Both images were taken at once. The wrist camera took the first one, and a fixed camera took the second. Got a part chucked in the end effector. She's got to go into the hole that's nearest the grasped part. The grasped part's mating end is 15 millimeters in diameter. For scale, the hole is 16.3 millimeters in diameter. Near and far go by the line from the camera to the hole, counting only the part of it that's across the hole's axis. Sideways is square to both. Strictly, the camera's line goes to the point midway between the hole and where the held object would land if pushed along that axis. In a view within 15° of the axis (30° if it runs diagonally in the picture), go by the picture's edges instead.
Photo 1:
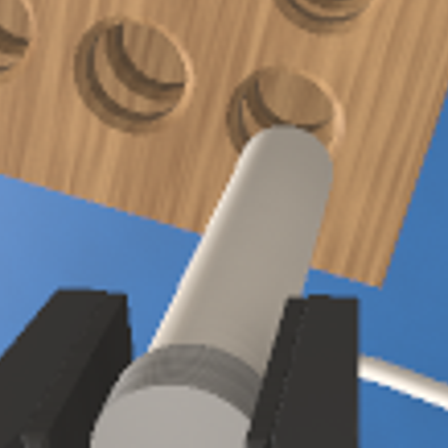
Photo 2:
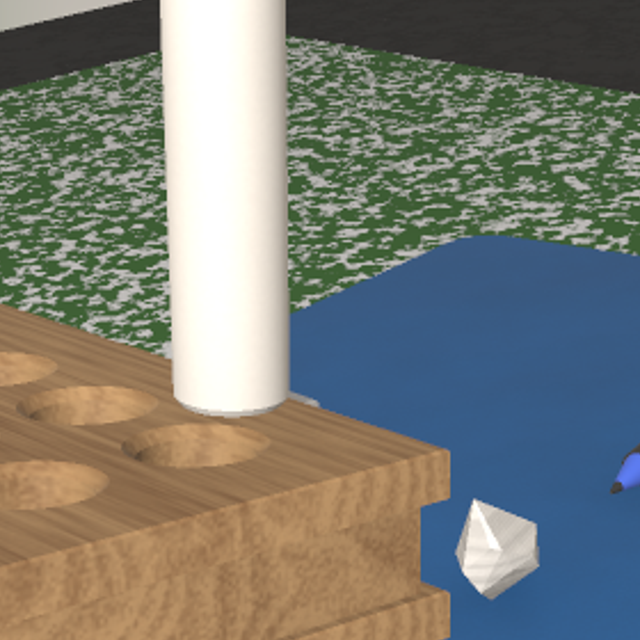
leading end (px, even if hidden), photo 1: (287, 168)
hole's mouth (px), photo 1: (285, 124)
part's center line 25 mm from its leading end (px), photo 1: (264, 231)
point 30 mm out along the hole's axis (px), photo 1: (261, 184)
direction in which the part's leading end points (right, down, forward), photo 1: [0.01, -0.47, 0.88]
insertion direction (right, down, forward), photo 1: [-0.02, -0.43, 0.90]
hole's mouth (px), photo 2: (196, 444)
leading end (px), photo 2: (231, 400)
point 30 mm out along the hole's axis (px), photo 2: (185, 216)
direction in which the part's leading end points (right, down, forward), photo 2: [-0.04, 0.90, 0.43]
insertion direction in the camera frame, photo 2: [-0.02, 0.92, 0.40]
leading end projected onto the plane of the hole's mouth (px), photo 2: (233, 449)
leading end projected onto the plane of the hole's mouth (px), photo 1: (292, 155)
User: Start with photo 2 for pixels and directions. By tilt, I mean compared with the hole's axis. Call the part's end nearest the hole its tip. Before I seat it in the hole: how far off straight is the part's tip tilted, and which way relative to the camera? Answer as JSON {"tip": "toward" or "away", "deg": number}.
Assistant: {"tip": "away", "deg": 3}
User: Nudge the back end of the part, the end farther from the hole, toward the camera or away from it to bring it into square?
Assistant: Away from it
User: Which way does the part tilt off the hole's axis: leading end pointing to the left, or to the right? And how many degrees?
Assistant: 1 degree left
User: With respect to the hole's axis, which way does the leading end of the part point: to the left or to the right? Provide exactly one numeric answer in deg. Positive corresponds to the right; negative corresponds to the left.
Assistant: -1
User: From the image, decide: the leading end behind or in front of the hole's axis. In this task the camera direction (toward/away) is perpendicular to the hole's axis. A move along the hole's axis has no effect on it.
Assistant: in front
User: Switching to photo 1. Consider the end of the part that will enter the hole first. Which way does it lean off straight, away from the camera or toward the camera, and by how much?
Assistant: Toward the camera, 3°
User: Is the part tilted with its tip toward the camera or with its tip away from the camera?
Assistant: It's tilted 3° with its tip toward the camera.
